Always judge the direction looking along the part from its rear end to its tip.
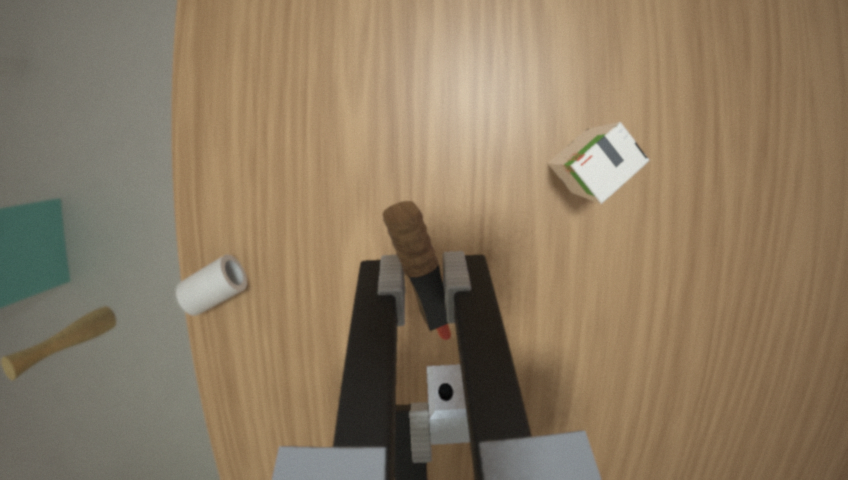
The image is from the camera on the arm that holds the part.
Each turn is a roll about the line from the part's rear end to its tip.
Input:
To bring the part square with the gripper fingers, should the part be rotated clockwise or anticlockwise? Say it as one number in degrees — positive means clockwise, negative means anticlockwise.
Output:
15
